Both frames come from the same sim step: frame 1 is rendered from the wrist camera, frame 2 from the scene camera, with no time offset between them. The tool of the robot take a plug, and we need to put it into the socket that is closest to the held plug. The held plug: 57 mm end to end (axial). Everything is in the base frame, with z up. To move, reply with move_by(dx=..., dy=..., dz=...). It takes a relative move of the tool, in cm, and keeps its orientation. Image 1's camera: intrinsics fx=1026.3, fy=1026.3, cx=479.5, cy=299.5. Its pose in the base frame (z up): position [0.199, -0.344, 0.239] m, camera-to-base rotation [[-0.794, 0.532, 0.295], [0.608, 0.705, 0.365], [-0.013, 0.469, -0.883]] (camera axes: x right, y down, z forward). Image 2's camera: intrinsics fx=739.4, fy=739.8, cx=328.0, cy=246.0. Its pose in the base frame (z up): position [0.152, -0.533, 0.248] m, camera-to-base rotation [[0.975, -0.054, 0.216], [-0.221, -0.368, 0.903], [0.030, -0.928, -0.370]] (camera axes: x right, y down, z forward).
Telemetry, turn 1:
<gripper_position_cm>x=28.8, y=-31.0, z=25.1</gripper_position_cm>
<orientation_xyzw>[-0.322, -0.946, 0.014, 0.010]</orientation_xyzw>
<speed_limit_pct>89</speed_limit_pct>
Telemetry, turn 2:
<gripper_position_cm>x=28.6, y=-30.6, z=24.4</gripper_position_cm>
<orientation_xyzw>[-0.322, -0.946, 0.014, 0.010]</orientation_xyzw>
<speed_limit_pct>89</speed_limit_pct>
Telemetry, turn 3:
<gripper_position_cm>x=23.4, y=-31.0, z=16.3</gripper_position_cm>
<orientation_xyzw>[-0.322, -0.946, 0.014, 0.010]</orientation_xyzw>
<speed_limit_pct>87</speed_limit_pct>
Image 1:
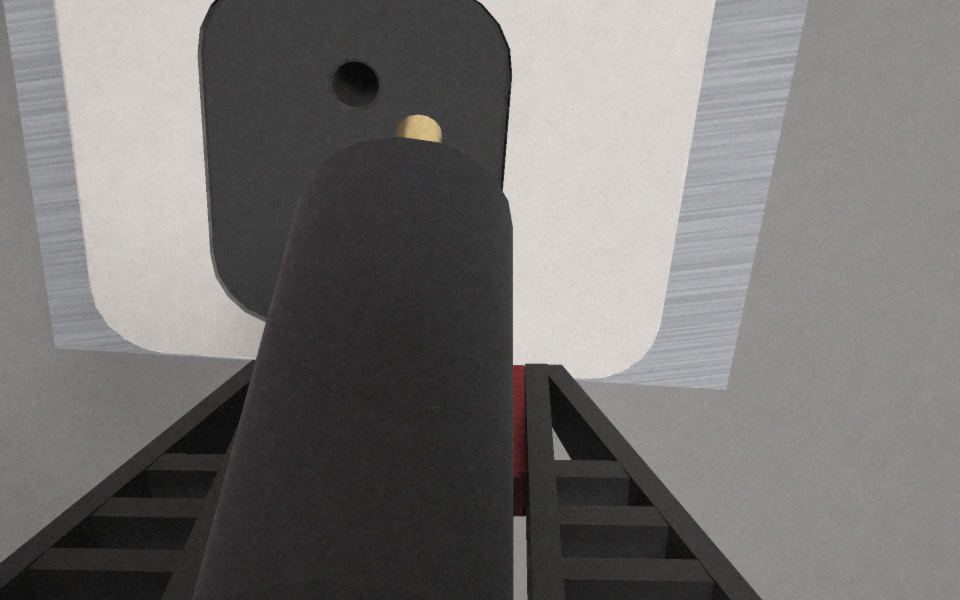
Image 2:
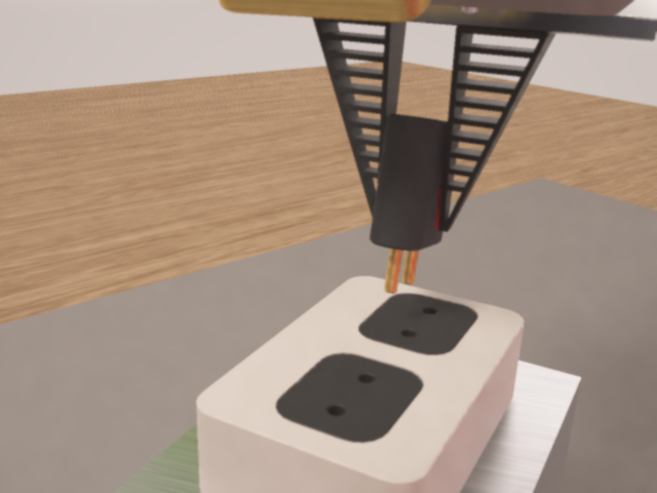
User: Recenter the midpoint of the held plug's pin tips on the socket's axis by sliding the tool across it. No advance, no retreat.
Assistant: move_by(dx=0.6, dy=-0.5, dz=0.0)

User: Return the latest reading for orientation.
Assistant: [-0.322, -0.946, 0.014, 0.010]

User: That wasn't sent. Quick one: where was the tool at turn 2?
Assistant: x=28.6, y=-30.6, z=24.4
